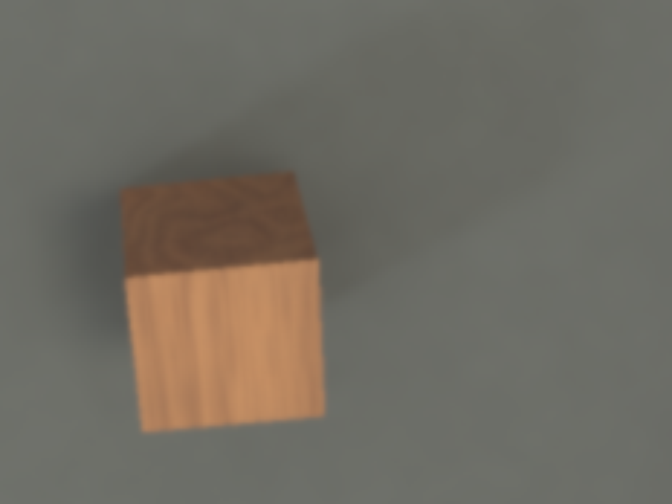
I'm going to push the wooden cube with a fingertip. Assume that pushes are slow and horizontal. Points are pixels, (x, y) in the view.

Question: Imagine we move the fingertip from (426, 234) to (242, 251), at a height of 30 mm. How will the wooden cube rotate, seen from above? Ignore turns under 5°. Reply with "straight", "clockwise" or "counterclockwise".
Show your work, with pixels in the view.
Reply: In the view, it goes mostly left.
The center of mass is at (219, 299). Projected to the push's height, it's at (224, 332).
The push's line passes above the center of mass.
Pushing left, above the center of mass, turns it counterclockwise.
Answer: counterclockwise
